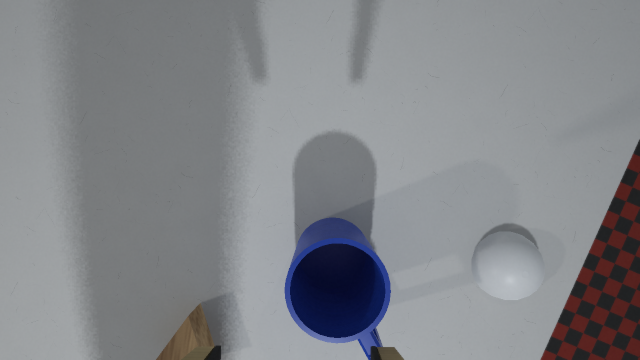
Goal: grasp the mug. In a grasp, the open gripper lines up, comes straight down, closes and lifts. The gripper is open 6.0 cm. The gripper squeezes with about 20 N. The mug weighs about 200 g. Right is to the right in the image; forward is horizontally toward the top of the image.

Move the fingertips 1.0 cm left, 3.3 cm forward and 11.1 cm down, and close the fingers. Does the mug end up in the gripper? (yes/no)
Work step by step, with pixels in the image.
Open fingertips: (253, 225) and (335, 225)
Their height above the table: 6.8 cm
Way in: a finger hits the mug at (340, 238).
Answer: no

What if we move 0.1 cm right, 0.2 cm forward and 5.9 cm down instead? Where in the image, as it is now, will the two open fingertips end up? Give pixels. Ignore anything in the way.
(254, 294) and (357, 294)

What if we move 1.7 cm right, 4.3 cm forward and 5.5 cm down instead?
(280, 224) and (387, 224)

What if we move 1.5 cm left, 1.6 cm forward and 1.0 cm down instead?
(193, 301) and (332, 302)

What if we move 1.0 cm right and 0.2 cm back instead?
(246, 357) and (395, 357)
